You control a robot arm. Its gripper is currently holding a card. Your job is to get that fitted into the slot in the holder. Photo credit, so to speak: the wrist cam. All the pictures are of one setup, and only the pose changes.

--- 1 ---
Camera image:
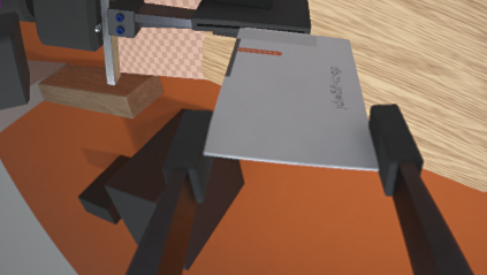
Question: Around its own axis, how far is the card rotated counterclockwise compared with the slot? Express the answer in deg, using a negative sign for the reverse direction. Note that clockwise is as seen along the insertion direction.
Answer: -1
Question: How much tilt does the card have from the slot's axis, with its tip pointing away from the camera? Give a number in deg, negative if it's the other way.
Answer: 0
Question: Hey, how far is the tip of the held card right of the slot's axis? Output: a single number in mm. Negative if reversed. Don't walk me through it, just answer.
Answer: 22.2
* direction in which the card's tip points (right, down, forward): [0.01, -0.58, 0.82]
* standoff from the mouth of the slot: 3.7 mm

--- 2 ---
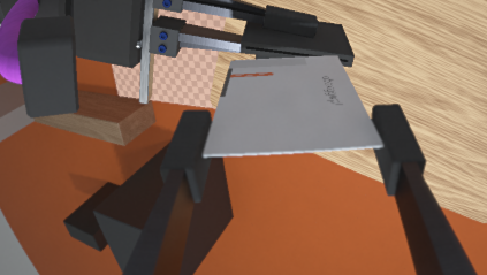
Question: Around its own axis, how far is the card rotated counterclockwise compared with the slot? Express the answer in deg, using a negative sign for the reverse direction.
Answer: 10
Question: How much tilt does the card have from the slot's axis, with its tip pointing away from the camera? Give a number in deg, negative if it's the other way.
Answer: 6
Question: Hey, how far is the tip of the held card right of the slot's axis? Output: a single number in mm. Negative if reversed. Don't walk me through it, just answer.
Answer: -6.9
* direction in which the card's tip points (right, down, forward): [-0.06, -0.40, 0.91]
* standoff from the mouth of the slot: 6.6 mm

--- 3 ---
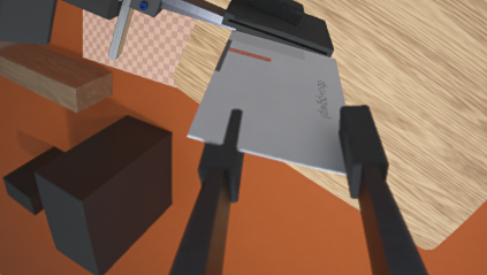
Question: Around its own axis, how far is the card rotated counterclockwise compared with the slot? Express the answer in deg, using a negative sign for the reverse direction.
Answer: 4
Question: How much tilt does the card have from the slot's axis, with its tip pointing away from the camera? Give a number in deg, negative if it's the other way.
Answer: -1
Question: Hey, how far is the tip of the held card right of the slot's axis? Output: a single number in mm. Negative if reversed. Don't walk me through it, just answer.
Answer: 3.1
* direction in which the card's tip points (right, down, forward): [0.00, -0.50, 0.87]
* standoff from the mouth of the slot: 8.2 mm

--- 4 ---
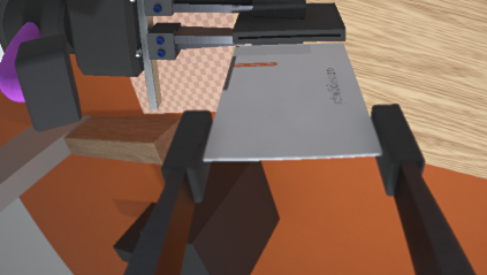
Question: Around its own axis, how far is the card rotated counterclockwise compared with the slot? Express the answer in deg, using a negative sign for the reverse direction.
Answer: 0
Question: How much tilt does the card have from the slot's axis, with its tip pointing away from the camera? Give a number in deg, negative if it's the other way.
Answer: 0
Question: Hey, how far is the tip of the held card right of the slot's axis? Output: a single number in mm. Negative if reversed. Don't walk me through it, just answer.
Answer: 0.0
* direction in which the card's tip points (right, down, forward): [-0.03, -0.50, 0.87]
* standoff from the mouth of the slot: 11.7 mm
